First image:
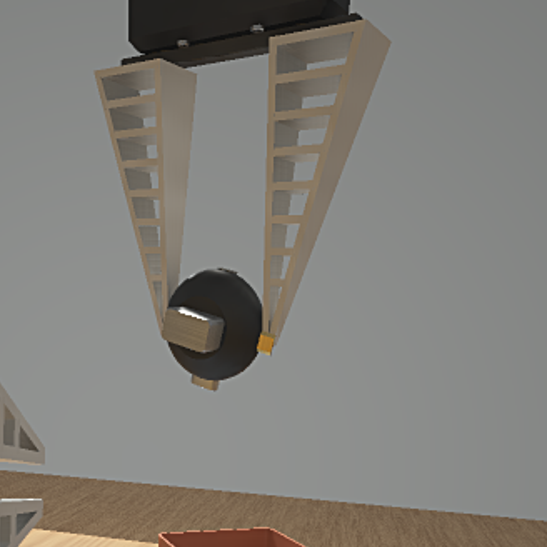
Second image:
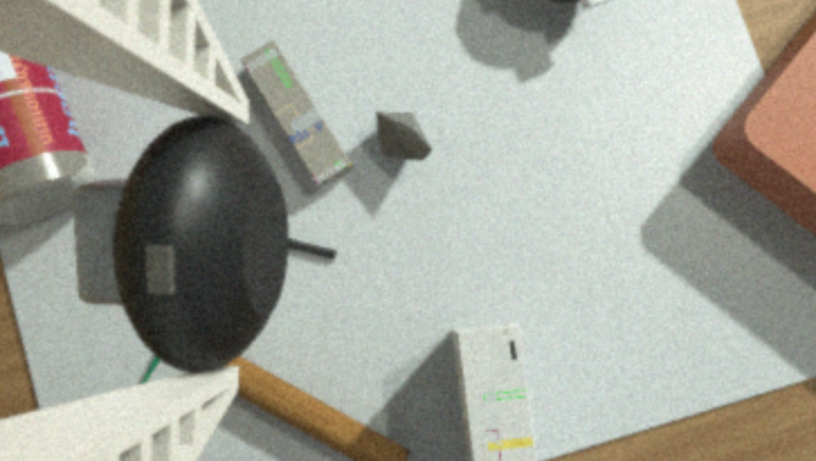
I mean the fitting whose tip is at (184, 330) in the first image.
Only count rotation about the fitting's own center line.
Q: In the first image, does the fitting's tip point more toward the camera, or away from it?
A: toward
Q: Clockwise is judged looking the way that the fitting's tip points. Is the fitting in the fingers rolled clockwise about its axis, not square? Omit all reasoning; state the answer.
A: no
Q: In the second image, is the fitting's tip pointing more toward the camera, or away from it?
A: away
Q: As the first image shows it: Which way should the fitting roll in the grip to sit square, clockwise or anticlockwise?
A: anticlockwise
